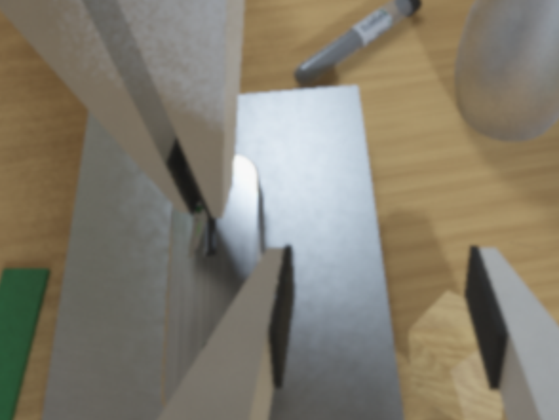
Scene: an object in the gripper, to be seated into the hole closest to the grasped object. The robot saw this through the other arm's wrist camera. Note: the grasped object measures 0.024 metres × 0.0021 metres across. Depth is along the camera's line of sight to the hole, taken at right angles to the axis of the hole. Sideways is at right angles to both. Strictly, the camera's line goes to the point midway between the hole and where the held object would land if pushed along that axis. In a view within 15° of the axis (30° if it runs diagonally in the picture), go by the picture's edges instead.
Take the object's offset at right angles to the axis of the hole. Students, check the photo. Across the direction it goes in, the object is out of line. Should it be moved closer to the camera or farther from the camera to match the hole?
Farther
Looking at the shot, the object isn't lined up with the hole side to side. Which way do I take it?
Right
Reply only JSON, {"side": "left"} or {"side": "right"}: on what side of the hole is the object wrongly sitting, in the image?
{"side": "left"}
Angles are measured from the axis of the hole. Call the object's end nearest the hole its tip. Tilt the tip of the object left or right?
Right
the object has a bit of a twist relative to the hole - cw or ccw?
cw
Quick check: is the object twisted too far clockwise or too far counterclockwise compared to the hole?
clockwise
